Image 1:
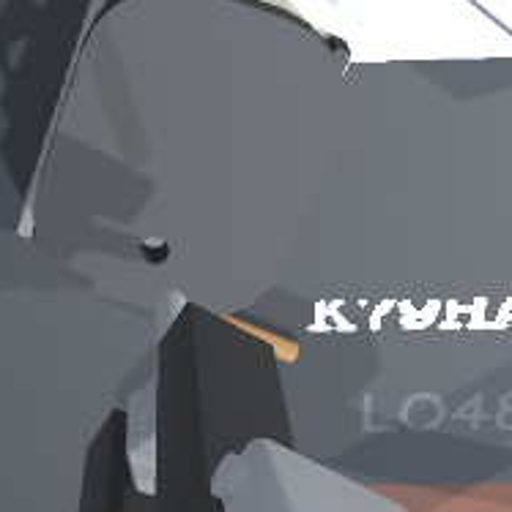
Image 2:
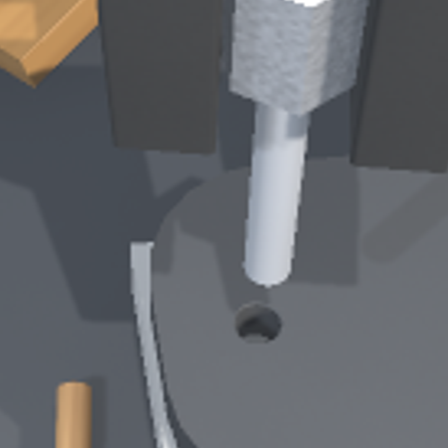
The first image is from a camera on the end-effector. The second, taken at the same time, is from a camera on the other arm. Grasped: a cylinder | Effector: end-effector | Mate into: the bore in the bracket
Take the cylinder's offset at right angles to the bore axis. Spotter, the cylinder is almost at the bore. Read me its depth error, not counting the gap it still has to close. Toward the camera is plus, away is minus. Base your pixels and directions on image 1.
-1.5 mm
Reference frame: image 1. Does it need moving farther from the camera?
No.
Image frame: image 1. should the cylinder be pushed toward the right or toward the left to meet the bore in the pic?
toward the left
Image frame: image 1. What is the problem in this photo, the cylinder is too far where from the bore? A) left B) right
B
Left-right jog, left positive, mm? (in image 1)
2.9 mm
